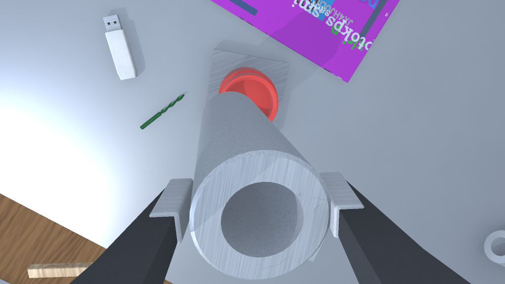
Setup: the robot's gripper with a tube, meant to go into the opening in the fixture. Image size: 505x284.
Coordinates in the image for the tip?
(230, 120)

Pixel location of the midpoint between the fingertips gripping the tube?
(255, 188)

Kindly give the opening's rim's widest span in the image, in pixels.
49 px

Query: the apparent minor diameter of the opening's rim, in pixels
48 px

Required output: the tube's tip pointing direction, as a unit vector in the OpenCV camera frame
[-0.13, -0.26, 0.96]

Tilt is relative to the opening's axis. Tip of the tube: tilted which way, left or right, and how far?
3° to the left

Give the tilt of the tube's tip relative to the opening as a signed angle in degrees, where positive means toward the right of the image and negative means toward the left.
-3°

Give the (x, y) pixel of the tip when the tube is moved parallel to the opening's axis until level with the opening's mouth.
(229, 106)

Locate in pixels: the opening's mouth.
(249, 104)

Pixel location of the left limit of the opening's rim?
(225, 104)

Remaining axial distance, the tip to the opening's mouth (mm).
Unclear from nearly end-on: roughly 23 to 48 mm. A look from the side would help.

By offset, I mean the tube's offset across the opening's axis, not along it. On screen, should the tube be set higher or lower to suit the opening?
higher

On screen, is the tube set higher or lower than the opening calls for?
lower

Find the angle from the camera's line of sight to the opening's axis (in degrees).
11°

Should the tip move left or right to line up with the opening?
right

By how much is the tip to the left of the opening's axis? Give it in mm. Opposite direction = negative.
14.9
